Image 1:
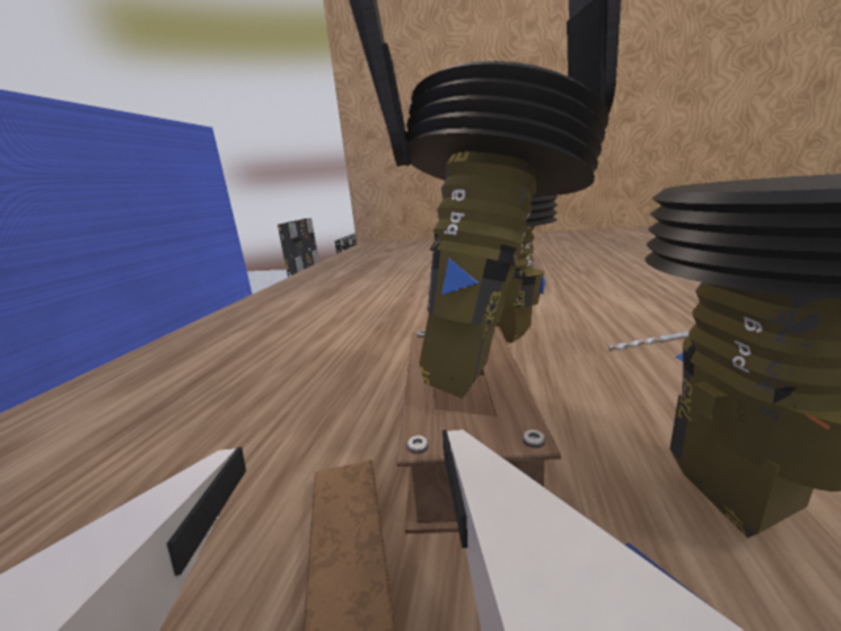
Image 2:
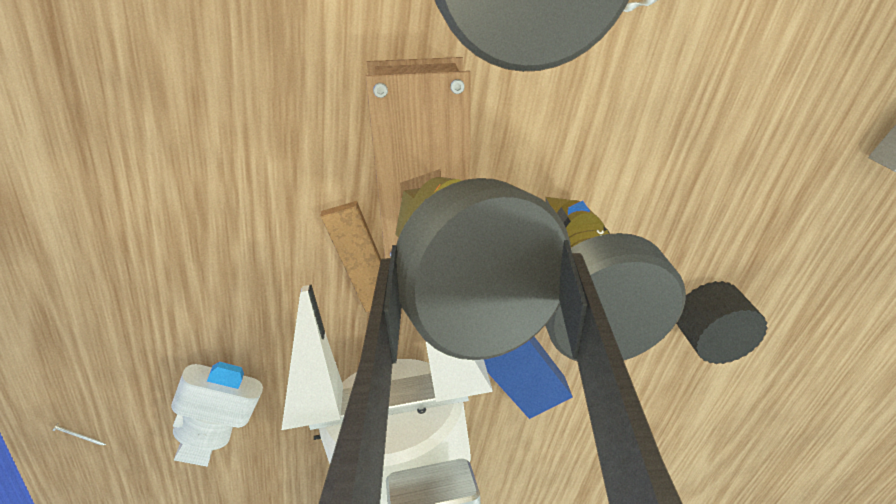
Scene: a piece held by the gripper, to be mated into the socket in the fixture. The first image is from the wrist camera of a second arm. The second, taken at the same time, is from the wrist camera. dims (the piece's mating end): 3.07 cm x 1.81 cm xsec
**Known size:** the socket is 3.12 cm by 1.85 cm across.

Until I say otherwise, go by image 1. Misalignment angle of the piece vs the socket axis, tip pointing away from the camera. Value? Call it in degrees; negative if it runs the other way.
-13
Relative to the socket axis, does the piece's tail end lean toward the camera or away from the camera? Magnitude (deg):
away, 13°
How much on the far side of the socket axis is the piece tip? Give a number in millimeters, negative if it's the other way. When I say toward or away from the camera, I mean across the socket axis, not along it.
-3
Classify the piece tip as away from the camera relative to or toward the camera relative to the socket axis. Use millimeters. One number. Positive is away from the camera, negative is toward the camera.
-3
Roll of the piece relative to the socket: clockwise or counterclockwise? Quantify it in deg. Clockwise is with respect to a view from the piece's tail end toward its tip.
clockwise, 17°
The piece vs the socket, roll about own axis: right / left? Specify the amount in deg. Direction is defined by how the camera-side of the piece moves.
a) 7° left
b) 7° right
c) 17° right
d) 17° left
d
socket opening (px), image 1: (461, 391)
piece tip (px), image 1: (449, 383)
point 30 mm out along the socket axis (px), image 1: (457, 307)
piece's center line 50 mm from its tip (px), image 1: (481, 232)
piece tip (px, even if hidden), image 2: (414, 211)
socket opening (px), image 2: (421, 201)
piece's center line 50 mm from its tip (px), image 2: (454, 245)
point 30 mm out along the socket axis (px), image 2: (426, 235)
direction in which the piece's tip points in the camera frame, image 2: [-0.37, -0.33, 0.87]
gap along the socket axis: 4 mm
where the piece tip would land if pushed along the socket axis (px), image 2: (413, 206)
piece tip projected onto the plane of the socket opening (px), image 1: (450, 395)
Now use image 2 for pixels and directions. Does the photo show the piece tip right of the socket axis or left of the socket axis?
left
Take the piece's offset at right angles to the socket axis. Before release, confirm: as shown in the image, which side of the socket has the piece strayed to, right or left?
Left
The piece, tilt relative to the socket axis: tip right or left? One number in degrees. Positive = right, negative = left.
-16
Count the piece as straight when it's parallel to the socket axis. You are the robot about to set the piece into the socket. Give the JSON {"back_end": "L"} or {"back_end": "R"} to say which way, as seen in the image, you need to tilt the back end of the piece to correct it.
{"back_end": "L"}
